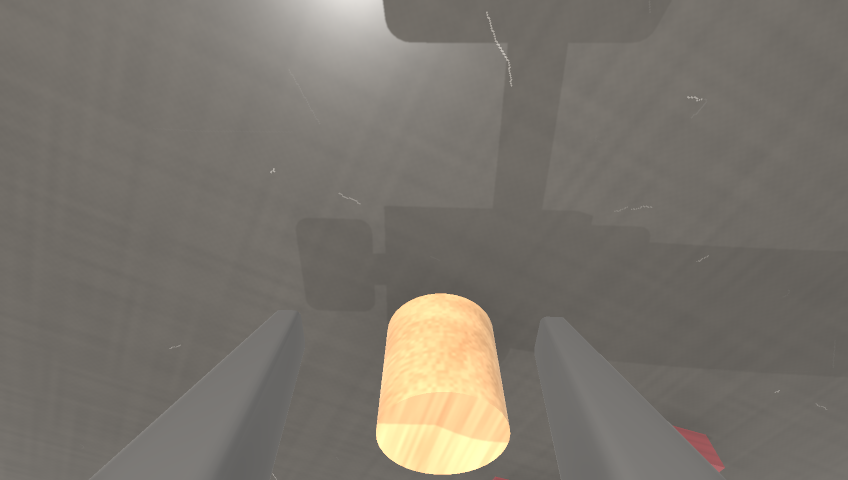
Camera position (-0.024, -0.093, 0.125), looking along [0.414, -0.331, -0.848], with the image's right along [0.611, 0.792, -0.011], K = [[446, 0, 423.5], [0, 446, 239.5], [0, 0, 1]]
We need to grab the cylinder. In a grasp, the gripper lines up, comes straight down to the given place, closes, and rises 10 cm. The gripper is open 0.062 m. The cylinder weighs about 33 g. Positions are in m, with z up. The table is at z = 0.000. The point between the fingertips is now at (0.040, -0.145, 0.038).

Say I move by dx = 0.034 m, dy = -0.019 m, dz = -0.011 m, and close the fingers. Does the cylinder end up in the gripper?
Yes.

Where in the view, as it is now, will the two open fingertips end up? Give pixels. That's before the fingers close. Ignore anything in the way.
(346, 393) and (533, 397)

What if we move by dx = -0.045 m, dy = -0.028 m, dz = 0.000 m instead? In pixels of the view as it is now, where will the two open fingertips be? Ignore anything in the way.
(87, 268) and (343, 275)
